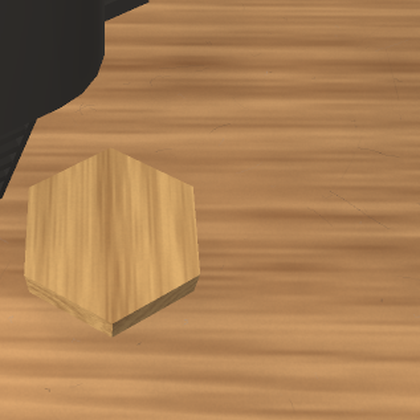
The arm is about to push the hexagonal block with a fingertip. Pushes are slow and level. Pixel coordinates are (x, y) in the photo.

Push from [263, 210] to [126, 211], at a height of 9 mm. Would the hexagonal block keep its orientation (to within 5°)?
No.
